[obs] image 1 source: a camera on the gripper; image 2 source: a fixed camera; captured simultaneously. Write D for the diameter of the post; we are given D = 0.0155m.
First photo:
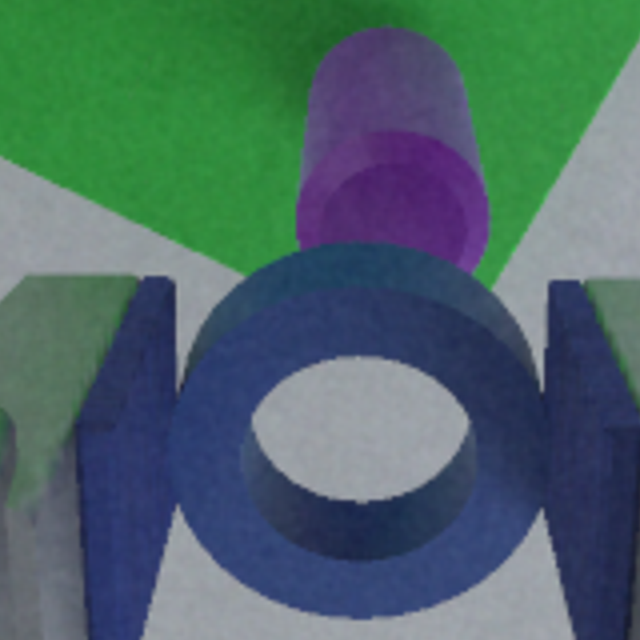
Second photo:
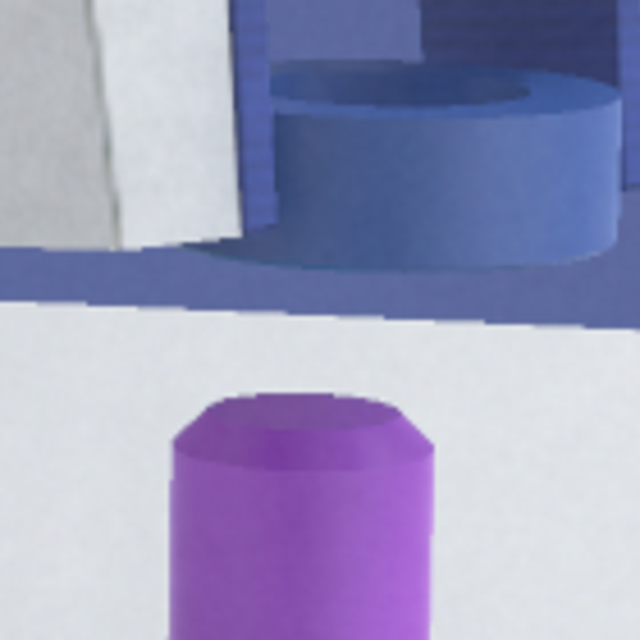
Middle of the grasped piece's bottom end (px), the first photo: [360, 406]
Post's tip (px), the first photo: [393, 232]
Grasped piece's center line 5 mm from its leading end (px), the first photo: [360, 439]
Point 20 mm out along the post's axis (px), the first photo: [398, 342]
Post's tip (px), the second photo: [303, 411]
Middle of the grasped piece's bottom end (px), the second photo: [383, 235]
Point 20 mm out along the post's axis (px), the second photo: [310, 70]
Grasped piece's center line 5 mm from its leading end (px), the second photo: [385, 147]
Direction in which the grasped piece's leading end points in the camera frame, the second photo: [-0.02, 0.98, 0.20]
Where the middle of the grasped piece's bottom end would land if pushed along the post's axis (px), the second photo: [378, 440]
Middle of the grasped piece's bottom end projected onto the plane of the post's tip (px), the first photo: [361, 338]
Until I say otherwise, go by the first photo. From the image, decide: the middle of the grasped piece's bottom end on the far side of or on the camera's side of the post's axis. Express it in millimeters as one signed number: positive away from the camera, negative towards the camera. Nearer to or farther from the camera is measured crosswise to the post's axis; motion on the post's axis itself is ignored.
9.0
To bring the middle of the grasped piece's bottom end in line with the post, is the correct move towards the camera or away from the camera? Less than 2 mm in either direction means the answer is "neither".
Towards
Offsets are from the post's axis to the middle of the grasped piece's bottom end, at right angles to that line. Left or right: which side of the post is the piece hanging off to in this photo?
left
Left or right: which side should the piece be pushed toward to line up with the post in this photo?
right
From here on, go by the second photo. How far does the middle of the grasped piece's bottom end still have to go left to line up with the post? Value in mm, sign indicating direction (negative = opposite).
4.3
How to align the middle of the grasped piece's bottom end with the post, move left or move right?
Left
